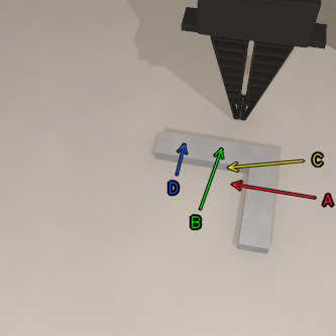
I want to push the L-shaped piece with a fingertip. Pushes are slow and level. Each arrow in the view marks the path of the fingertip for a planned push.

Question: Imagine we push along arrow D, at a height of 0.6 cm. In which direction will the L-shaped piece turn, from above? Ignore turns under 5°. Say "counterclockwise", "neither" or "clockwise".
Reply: clockwise
